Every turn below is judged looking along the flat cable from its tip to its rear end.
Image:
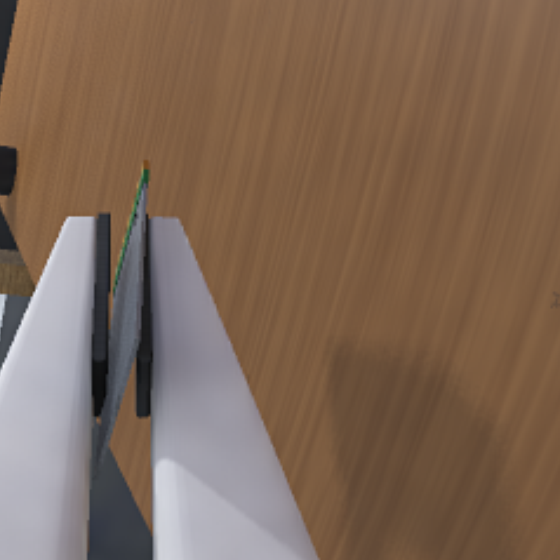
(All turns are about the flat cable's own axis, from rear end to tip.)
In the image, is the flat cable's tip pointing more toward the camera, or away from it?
Away
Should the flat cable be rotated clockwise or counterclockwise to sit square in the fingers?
Clockwise
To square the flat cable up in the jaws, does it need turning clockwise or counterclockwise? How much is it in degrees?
Clockwise, 13°
